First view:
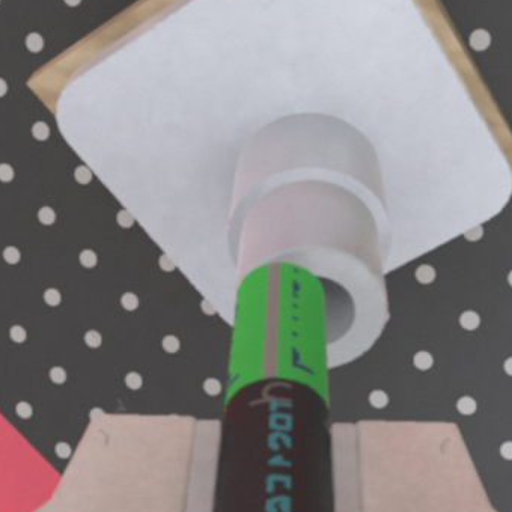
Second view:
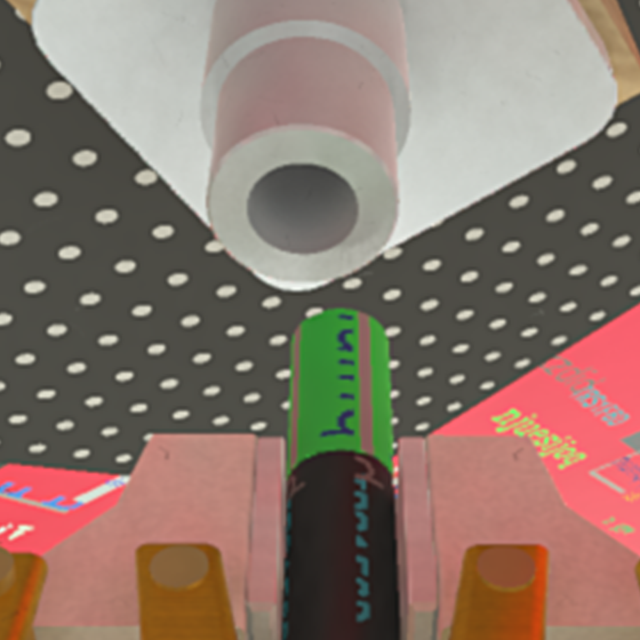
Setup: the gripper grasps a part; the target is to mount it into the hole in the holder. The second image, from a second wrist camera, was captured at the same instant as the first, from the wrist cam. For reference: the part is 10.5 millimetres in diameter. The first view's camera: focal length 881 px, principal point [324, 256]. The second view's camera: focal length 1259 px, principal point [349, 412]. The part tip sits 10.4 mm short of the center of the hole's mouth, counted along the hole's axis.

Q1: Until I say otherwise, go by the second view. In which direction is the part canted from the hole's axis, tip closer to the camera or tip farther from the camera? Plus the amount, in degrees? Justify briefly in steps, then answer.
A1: Tip at [340, 343]
30 mm back along its center line: [340, 563]
If it were straight, that would be at [340, 563]
The difference has a component of 0.0 px closer to the camera
At about 6.7 px/mm, that's 0.0 / 6.7 = 0.0 mm
Its back end leans asin(0.0 / 30) = 0° that way
So: 0°

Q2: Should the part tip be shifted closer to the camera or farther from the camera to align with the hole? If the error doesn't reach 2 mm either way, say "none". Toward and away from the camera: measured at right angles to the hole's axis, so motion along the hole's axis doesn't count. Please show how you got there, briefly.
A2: The second view: tip at [340, 343], hole at [302, 210]
The first view: tip at [280, 296], hole at [310, 312]
Let g be the gap along the axis, d the offset away from the second view's camera, and s the offset to the right in the second view
s ≈ 4.2 mm
In the second view it looks 14.1 mm out along the axis: 0.59 g + 0.8 d - 0.02 s = 14.1
In the first view it looks -1.9 mm out along the axis: 0.6 g - 0.8 d - 0.06 s = -1.9
Solving: g = 10.5 mm, d = 10.0 mm
So: Closer

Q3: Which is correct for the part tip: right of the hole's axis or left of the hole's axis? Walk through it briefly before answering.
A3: Tip at [340, 343], hole at [302, 210]
Gap along the axis ≈ 10.4 mm
Pushed straight in, it lands at [339, 281]
Its miss has a component of 37.9 px right
Scale that way ≈ 8.97 px/mm
Offset = 37.9 / 8.97 = 4.2 mm
So: Right
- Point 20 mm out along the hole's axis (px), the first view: [312, 415]
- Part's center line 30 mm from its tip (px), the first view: [274, 489]
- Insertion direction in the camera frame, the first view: [-0.02, -0.55, 0.84]
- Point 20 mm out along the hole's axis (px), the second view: [299, 333]
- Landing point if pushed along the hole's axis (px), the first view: [282, 249]

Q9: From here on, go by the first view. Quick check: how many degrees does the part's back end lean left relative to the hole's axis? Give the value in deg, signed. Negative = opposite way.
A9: 0
